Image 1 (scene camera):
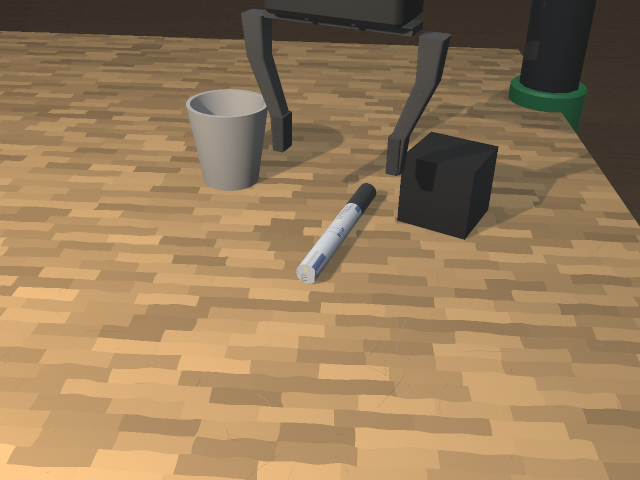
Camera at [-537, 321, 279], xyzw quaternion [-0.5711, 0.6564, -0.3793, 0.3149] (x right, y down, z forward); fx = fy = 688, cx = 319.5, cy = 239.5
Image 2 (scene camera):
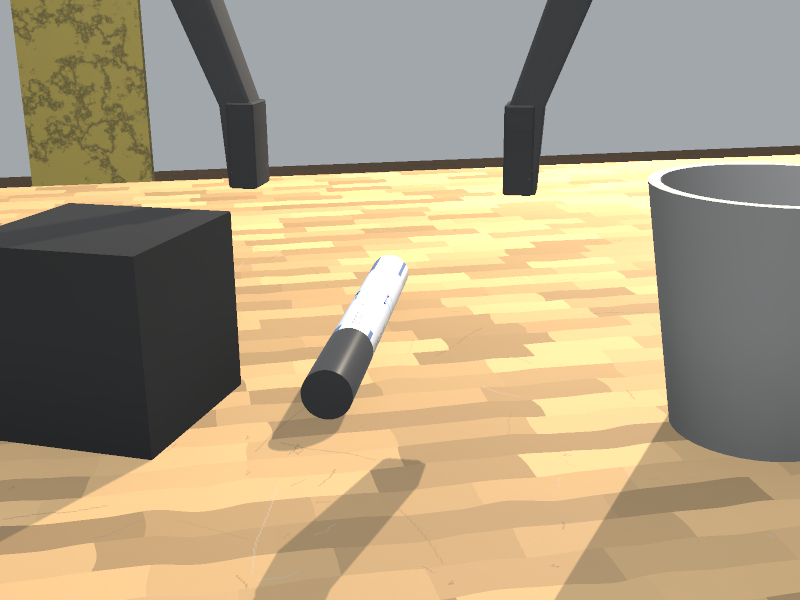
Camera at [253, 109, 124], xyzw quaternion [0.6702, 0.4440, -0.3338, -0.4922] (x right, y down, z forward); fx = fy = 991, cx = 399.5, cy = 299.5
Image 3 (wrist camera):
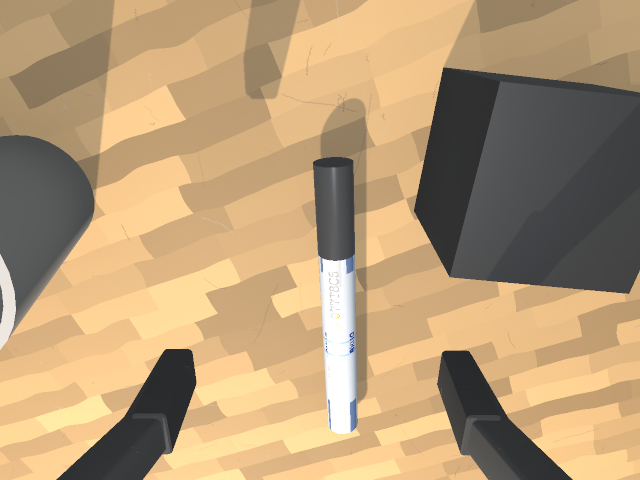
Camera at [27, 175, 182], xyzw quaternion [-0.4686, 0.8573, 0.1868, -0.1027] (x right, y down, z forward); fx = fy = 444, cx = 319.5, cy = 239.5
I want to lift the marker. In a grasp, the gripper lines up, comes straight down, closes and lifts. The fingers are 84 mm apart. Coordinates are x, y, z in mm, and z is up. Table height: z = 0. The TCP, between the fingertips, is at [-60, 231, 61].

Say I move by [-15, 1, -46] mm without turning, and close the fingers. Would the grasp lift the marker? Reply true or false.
false

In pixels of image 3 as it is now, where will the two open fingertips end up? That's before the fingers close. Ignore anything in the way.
[239, 321] and [426, 322]

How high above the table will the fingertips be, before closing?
15 mm

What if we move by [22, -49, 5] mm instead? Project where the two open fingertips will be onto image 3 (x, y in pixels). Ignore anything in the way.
[272, 256] and [559, 258]

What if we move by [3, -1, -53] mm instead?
[222, 280] and [409, 281]

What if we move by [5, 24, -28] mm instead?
[158, 338] and [363, 339]

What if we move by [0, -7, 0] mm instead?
[211, 358] and [457, 359]
